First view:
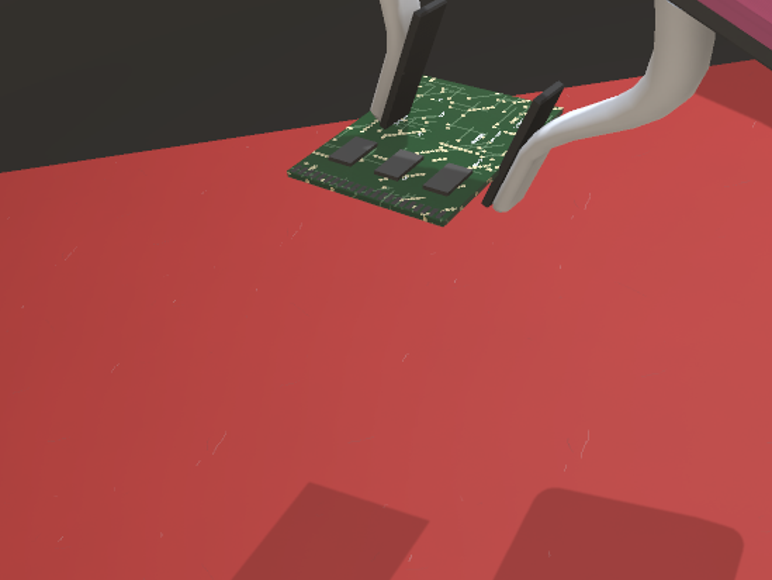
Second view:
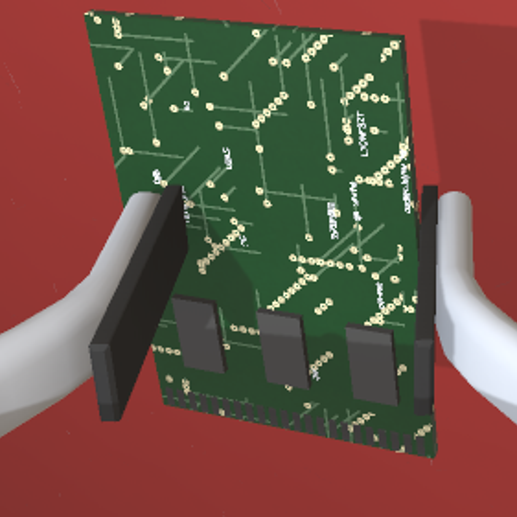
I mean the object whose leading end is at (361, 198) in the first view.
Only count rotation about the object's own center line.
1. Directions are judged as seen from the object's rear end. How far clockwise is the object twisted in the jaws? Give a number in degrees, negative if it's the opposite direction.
19
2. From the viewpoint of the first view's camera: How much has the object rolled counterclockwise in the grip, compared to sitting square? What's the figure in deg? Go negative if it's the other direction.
19
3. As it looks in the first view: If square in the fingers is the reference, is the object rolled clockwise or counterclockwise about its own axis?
counterclockwise
